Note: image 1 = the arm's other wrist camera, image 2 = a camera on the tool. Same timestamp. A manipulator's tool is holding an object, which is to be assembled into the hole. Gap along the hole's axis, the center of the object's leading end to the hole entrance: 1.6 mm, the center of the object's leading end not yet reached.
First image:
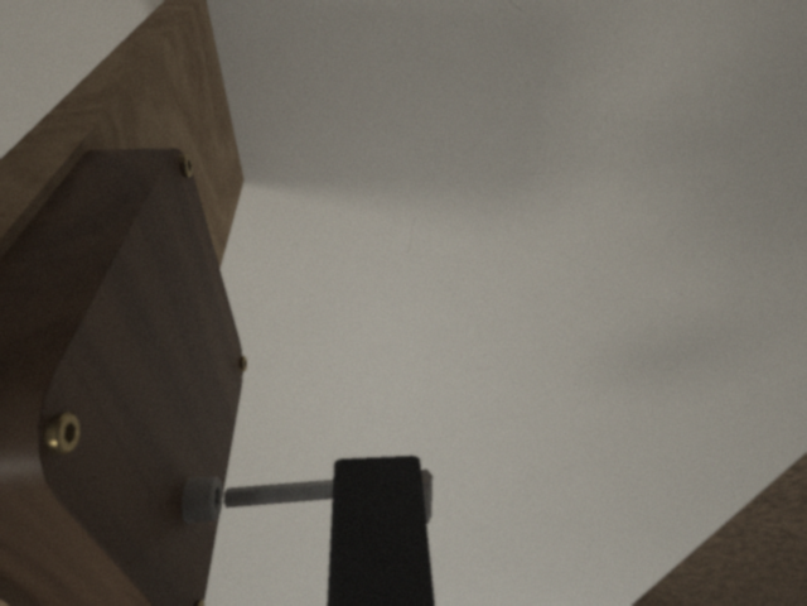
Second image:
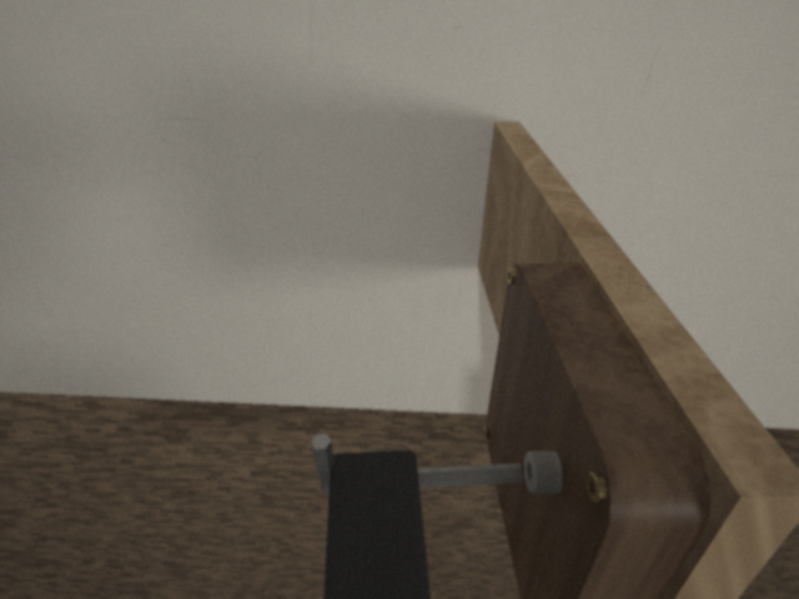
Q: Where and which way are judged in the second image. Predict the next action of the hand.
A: Turn the object 4 degrees anticlockwise, as seen from its back end. Then guide it straight in.
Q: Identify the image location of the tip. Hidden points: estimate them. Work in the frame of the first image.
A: (225, 497)
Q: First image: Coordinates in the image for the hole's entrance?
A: (217, 498)
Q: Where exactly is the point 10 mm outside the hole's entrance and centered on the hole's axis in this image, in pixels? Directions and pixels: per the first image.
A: (267, 494)
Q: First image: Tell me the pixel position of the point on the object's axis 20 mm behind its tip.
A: (323, 490)
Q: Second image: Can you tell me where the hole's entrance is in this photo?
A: (529, 472)
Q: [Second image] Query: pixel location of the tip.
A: (521, 472)
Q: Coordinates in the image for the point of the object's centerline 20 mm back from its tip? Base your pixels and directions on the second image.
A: (427, 477)
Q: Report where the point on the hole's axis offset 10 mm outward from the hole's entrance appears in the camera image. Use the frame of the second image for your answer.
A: (482, 473)
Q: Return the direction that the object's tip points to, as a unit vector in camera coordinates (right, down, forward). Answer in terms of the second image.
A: [1.00, -0.04, 0.02]
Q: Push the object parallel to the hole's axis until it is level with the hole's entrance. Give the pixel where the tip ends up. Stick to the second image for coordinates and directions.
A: (529, 472)
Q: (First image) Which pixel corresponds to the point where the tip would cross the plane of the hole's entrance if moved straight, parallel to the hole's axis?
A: (217, 498)
